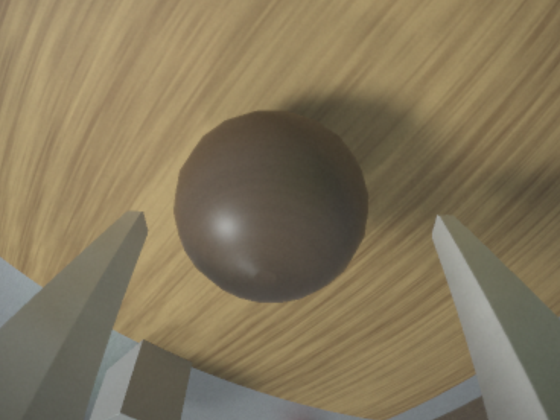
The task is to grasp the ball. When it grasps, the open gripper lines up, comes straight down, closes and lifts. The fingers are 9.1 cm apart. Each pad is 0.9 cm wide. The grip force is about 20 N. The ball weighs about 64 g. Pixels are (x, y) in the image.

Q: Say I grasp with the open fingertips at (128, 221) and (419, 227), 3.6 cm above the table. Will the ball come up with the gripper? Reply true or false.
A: true
